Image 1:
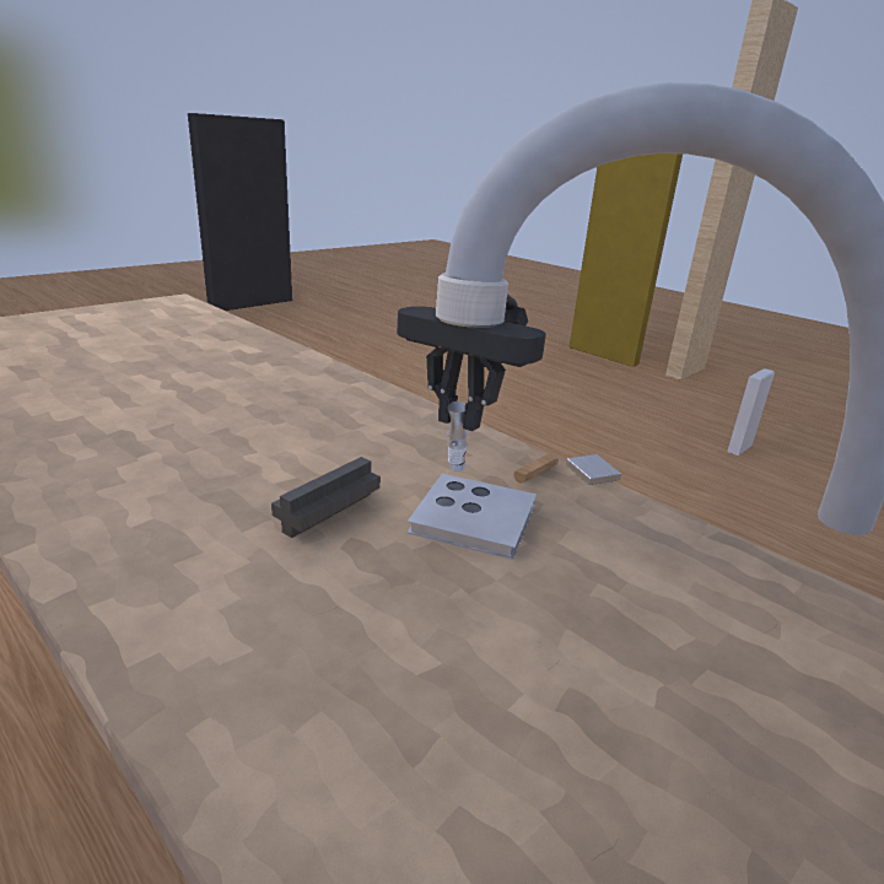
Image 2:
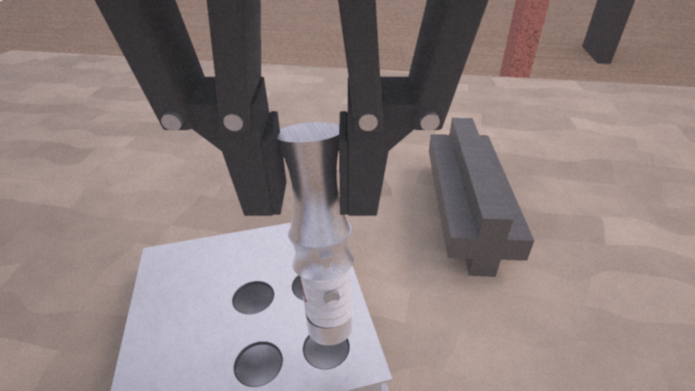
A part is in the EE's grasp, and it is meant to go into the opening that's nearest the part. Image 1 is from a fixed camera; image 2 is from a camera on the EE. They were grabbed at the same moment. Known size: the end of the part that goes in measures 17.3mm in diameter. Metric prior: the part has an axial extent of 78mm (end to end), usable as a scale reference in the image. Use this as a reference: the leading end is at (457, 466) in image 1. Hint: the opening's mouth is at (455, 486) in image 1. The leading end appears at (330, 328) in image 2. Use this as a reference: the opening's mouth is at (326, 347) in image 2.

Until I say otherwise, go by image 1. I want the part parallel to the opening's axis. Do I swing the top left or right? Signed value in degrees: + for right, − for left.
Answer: 3

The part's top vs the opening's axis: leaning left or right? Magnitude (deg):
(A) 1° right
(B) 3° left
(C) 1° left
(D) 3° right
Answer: B

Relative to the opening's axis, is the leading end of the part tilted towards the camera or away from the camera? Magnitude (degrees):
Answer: 11° away

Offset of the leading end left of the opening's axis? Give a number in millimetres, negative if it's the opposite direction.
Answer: 0

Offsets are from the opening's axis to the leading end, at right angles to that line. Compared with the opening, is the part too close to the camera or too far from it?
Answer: Too far

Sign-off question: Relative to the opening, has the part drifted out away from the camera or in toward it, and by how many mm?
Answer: Out away from the camera, 6 mm
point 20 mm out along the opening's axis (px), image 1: (456, 469)
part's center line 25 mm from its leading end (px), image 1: (457, 448)
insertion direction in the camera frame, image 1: [-0.06, 0.90, 0.44]
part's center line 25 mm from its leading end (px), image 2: (324, 276)
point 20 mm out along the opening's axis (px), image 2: (323, 318)
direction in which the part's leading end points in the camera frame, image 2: [0.06, 0.90, 0.43]
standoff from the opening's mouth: 21 mm
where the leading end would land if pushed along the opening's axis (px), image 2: (332, 358)
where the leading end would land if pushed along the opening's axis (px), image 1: (455, 483)

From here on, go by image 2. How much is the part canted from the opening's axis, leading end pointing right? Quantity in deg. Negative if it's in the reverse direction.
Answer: 2

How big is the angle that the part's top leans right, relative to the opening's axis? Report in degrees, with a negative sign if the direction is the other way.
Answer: -2
